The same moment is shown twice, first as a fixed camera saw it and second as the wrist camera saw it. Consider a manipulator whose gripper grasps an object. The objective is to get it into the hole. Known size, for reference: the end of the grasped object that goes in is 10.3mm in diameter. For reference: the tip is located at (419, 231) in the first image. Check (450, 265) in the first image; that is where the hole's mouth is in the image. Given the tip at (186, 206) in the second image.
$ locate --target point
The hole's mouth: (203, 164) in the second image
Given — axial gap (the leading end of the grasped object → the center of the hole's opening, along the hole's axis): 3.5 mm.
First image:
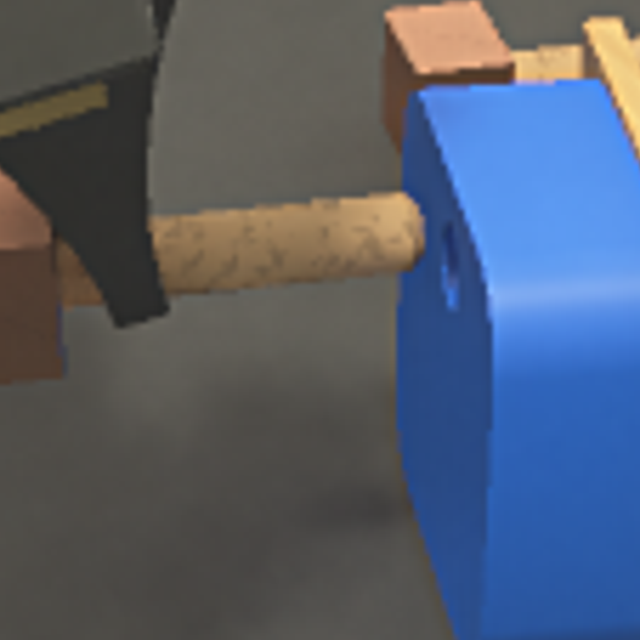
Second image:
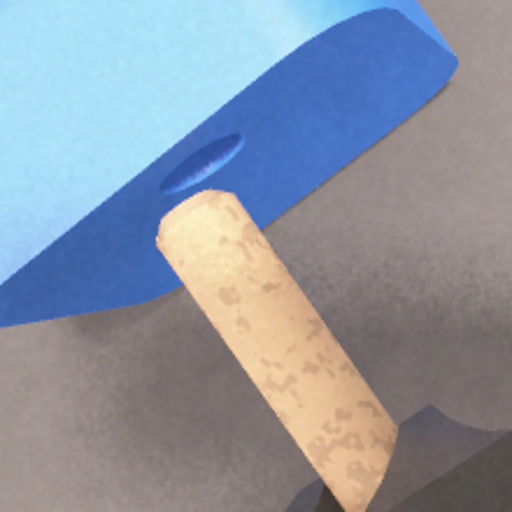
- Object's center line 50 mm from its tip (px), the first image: (35, 270)
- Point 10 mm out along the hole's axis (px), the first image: (374, 270)
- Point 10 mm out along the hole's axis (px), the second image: (253, 235)
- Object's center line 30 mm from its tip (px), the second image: (340, 425)
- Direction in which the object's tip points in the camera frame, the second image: [-0.56, -0.82, -0.08]
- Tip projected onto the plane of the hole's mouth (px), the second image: (168, 180)
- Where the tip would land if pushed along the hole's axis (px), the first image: (446, 229)

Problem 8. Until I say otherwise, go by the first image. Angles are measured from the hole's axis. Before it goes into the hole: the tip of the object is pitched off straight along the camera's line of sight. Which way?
Toward the lens

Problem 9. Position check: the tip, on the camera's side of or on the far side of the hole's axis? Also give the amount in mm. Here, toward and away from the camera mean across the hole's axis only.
Far side, 1.0 mm

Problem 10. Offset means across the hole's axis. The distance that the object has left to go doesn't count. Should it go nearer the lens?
Yes

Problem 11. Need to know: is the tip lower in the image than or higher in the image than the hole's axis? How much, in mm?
Higher, 4.7 mm

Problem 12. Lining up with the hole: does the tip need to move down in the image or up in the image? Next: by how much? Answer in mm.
Down, 4.7 mm
